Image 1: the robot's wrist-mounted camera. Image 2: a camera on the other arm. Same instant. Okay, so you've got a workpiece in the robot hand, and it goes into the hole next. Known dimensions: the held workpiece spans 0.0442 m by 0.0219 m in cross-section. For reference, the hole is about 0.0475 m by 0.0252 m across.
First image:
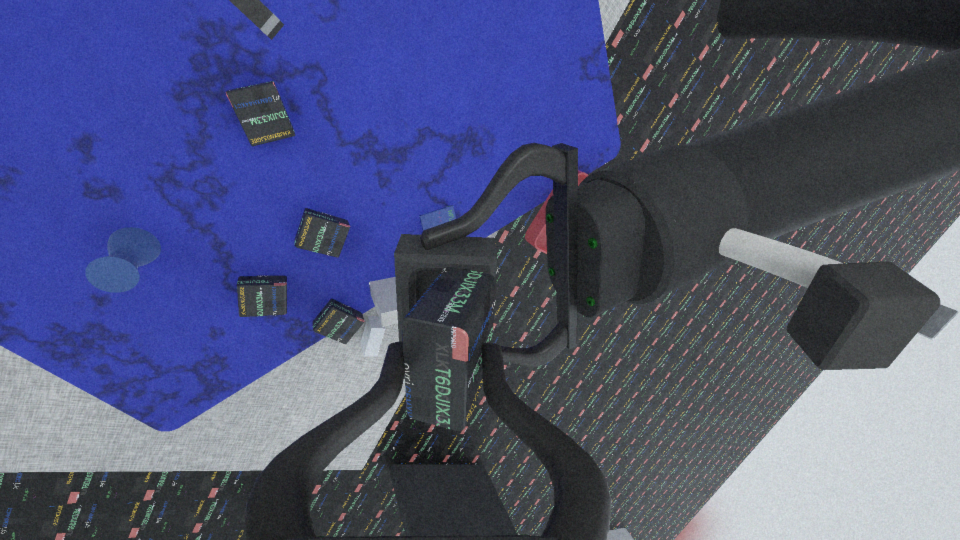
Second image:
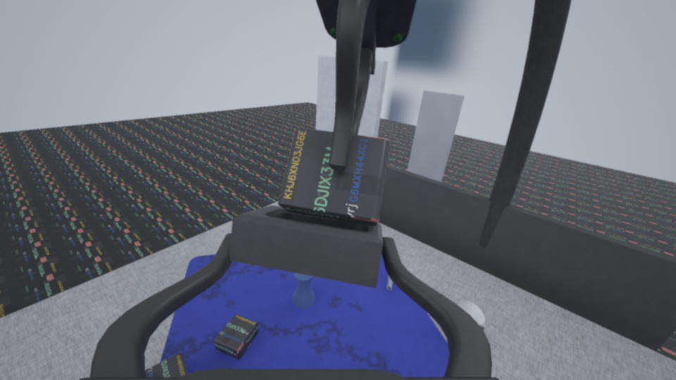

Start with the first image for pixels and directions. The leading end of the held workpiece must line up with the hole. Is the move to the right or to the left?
left
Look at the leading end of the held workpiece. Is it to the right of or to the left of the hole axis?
right
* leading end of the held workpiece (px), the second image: [329, 216]
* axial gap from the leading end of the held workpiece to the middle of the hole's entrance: 3.5 mm
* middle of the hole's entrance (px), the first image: [444, 322]
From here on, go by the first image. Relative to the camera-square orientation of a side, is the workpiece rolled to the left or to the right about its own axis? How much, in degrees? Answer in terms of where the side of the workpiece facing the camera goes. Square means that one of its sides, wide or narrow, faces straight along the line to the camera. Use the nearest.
left, 22°
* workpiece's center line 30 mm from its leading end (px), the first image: [441, 365]
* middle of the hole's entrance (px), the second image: [321, 218]
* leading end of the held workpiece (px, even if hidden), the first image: [467, 317]
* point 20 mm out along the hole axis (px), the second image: [326, 178]
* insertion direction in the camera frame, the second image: [-0.13, 0.99, 0.07]
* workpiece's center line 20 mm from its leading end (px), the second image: [336, 174]
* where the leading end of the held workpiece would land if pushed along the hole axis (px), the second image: [328, 223]
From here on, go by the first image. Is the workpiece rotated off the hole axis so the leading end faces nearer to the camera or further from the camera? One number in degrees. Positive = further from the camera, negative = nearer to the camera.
0
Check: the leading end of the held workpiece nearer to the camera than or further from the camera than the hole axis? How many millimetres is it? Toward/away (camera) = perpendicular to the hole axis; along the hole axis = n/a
nearer, 5.3 mm
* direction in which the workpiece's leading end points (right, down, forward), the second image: [-0.18, 0.96, -0.23]
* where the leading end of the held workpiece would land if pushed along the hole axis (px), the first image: [467, 312]
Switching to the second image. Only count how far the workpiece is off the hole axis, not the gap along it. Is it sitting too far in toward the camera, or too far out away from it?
Too far in toward the camera
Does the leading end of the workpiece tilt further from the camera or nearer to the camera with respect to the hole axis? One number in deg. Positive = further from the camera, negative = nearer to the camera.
-17
